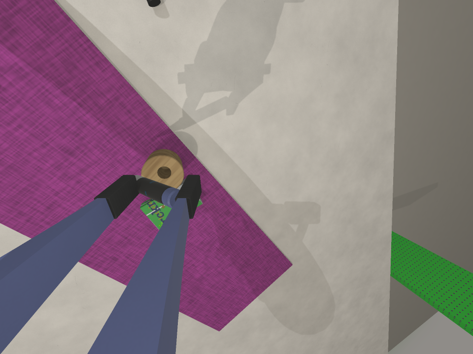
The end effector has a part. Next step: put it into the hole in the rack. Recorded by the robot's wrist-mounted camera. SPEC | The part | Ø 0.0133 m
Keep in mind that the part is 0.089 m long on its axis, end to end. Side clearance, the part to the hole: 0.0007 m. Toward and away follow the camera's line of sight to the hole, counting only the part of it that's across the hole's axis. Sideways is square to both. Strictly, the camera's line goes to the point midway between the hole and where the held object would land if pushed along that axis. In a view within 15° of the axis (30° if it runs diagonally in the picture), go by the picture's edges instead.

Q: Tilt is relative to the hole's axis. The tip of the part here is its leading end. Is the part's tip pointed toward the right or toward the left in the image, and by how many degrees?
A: Toward the left, 28°
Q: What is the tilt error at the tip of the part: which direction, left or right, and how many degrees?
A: Left, 28°
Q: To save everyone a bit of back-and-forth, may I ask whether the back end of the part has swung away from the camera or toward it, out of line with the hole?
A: Toward
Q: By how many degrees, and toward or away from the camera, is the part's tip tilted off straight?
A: 20 degrees, away from the camera.
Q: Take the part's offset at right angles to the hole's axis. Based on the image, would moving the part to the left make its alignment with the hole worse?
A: Yes
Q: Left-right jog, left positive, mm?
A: -34.4 mm
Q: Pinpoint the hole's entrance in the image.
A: (164, 172)
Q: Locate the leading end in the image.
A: (121, 176)
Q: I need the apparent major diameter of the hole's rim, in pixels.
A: 14
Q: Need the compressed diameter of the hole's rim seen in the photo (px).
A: 12
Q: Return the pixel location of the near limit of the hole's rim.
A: (167, 167)
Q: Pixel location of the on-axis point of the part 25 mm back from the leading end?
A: (133, 181)
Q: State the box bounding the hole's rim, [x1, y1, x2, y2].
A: [157, 166, 171, 178]
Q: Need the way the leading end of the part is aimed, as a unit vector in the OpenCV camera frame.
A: [-0.80, -0.17, 0.58]
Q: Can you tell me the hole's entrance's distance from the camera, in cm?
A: 21.4 cm
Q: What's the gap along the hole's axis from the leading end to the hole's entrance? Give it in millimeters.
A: Hard to tell at this size: about 2 to 25 mm. A closer look would settle it.
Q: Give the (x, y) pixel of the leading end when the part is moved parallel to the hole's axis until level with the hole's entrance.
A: (126, 171)
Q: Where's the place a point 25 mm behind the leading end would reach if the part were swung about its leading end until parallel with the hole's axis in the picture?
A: (113, 185)
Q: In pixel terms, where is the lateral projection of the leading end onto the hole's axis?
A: (163, 177)
